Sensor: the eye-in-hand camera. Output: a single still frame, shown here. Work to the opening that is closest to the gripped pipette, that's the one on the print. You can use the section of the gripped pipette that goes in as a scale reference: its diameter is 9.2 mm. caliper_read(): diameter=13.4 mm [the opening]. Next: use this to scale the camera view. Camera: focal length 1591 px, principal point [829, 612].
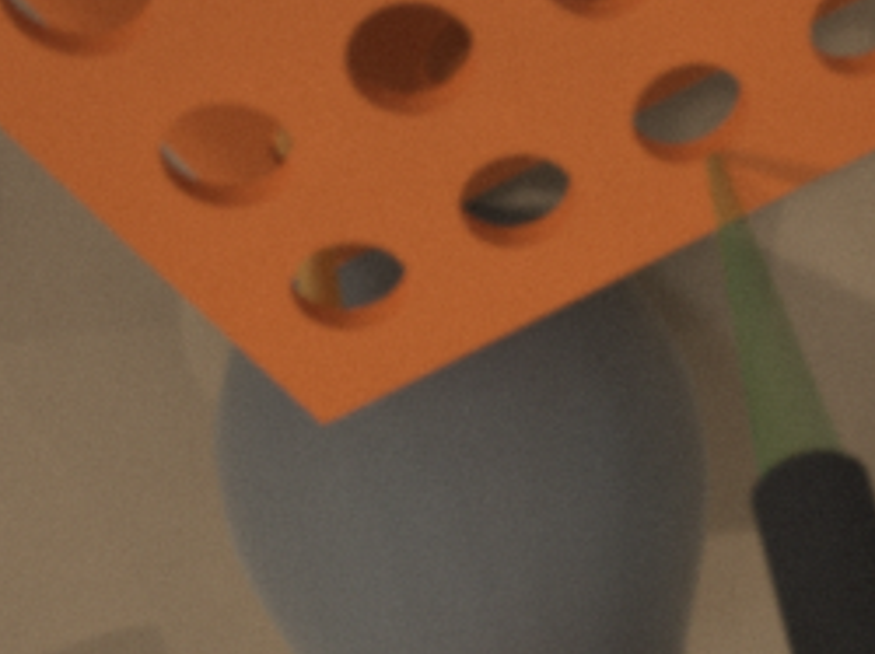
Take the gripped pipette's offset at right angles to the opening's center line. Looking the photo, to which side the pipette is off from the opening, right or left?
Right
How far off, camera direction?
5.7 mm too far from the camera.
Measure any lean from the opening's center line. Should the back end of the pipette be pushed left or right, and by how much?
Right, 3°
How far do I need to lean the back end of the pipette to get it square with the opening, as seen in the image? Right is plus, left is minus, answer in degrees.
3°
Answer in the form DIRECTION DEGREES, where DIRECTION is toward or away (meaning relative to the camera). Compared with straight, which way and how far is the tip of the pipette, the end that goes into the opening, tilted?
toward 2
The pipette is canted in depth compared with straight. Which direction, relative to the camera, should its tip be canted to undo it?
Away from the camera
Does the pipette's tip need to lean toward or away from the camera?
It needs to lean away from the camera.
